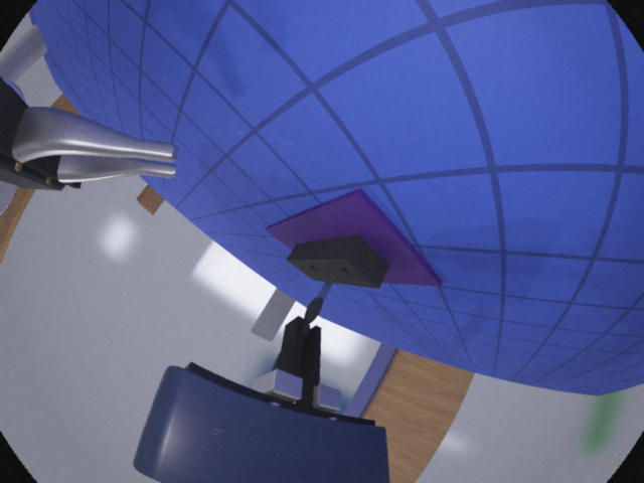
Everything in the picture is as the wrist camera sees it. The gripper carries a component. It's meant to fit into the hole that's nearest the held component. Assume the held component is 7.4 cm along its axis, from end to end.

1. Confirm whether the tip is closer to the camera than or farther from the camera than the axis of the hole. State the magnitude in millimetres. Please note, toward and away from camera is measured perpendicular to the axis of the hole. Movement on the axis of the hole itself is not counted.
Hard to tell from this view: somewhere between 9 mm closer and 2 mm farther. A closer look or another angle would help.
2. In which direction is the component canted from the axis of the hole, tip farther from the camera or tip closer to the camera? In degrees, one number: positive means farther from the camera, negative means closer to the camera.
-1
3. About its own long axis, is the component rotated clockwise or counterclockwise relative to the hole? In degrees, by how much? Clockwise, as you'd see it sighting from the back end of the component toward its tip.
Hard to tell from this view: probably between 34° clockwise and 19° counterclockwise. I'd look again from closer, or from another side.
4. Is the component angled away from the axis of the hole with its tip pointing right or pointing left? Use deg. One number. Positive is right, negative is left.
-2
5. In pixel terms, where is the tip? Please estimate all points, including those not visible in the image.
(329, 278)
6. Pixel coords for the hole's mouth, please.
(328, 269)
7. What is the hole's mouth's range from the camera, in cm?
15.7 cm
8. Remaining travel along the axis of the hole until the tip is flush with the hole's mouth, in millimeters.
6 mm
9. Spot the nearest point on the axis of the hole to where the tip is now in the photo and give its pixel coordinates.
(324, 276)
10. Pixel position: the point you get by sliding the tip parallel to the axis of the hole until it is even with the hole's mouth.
(334, 270)
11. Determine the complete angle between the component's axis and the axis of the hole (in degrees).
2°
